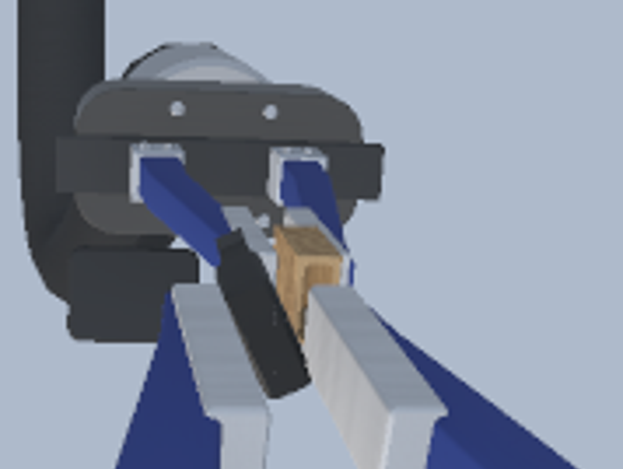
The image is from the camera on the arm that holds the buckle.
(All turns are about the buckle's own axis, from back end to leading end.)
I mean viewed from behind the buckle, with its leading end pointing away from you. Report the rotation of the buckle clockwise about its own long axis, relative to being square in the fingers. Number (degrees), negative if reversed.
-28

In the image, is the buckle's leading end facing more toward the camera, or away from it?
away
